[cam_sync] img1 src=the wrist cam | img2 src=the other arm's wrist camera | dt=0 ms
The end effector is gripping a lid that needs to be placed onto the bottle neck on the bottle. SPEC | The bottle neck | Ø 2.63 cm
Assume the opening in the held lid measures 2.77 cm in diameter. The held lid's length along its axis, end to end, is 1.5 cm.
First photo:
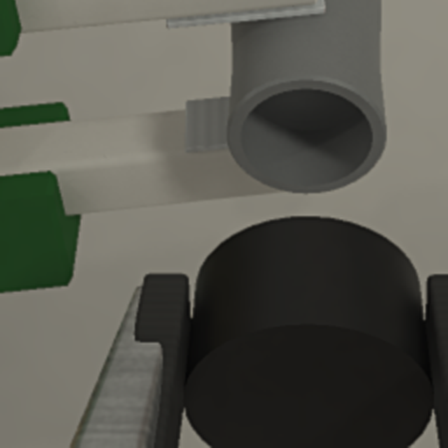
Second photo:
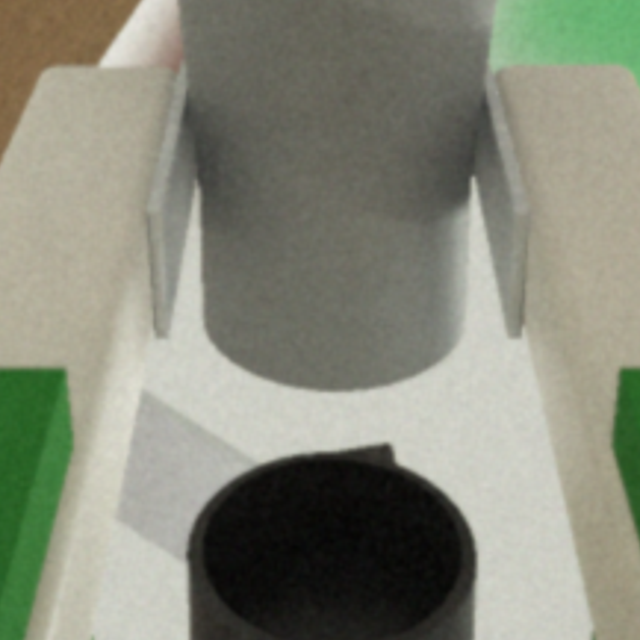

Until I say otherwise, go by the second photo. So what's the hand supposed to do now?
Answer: It's lined up and straight, so guide it straight on.
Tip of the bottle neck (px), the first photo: [306, 138]
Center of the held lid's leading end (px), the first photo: [307, 292]
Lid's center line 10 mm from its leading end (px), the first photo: [308, 363]
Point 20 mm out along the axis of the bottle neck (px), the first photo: [307, 244]
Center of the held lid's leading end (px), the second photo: [331, 543]
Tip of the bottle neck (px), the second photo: [333, 316]
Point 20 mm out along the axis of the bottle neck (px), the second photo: [332, 483]
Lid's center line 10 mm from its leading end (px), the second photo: [331, 619]
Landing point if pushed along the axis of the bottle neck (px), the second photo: [333, 316]
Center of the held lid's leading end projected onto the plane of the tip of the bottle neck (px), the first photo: [306, 138]
